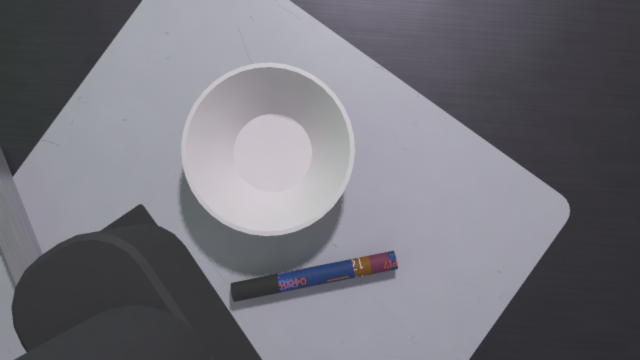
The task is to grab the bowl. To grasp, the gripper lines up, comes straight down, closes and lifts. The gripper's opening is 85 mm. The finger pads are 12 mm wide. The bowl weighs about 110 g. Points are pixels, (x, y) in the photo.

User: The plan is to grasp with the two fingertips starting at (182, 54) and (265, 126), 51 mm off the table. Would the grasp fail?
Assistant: Yes.
